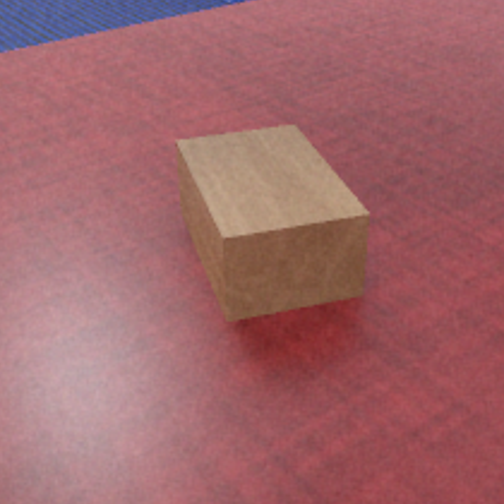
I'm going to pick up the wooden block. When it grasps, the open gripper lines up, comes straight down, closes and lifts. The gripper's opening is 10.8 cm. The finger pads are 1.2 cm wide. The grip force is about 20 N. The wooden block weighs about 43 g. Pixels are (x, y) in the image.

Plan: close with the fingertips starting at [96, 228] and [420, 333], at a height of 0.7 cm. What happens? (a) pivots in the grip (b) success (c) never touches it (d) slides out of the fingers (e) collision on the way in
d
